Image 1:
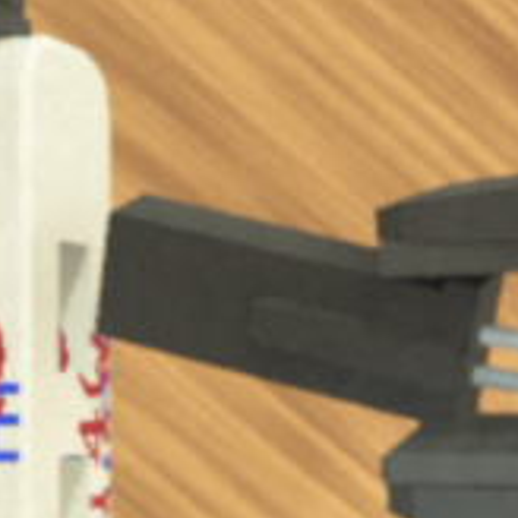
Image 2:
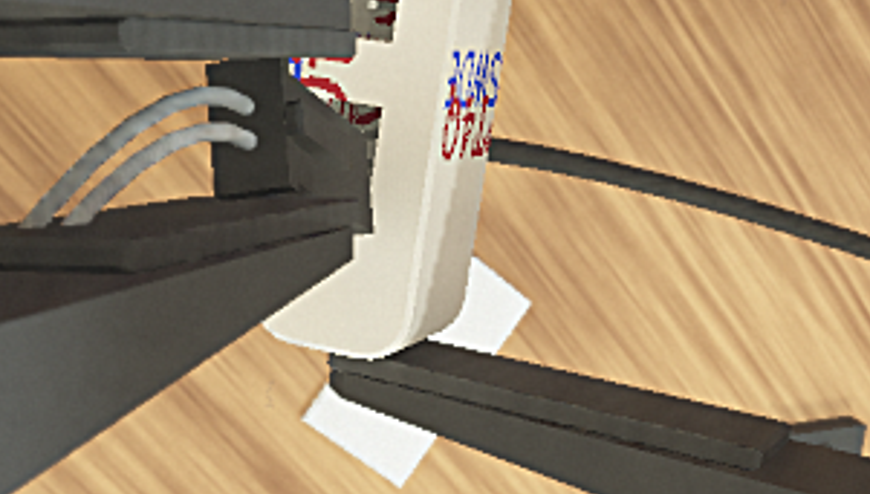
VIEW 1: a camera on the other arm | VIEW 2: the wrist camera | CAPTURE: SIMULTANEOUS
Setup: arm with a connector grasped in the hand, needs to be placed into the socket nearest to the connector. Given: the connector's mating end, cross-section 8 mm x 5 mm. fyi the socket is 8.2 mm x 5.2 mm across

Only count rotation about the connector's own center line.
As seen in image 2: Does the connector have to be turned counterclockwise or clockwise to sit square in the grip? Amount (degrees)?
Clockwise, 8.1 degrees
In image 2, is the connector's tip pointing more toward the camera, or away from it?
Away
